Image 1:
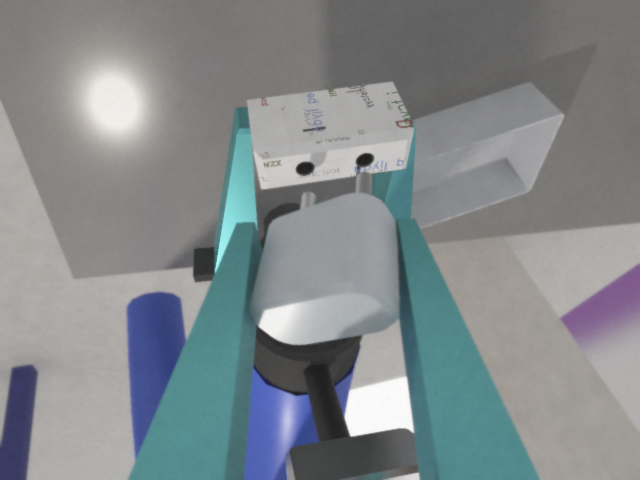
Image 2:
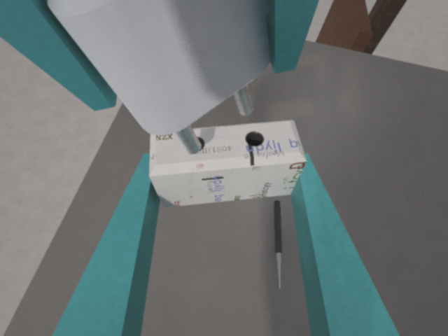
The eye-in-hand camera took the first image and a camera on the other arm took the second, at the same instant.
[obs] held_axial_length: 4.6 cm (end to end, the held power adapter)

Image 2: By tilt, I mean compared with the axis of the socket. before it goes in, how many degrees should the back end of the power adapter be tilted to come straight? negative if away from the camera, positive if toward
+3°
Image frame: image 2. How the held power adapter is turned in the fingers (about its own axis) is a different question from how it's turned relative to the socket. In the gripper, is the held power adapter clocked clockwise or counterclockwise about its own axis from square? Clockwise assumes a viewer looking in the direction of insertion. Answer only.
counterclockwise
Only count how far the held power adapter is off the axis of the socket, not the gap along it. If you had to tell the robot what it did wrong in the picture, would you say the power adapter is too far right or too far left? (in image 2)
I'd say it's too far left.
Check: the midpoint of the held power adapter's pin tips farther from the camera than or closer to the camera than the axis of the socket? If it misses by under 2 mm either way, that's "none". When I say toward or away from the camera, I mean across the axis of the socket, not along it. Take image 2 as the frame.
none
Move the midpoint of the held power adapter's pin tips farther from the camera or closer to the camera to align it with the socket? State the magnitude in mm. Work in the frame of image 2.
2 mm farther
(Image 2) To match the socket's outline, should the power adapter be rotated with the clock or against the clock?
with
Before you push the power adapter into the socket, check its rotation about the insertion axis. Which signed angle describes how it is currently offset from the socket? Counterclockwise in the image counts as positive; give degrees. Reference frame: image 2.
+28°
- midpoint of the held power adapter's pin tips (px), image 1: (335, 186)
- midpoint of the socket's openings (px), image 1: (335, 164)
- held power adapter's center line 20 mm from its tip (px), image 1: (330, 236)
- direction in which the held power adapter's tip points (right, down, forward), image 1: [0.10, -0.77, 0.63]
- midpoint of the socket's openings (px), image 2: (225, 141)
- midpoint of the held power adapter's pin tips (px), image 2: (221, 129)
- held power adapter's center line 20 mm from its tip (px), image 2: (196, 73)
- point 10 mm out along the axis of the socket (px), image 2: (225, 120)
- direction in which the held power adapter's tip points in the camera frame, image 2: [0.27, 0.53, 0.80]
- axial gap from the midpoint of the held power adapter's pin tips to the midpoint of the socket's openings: 8 mm
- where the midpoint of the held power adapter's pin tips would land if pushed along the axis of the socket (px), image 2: (221, 145)
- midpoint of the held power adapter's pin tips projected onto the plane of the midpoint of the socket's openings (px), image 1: (330, 168)
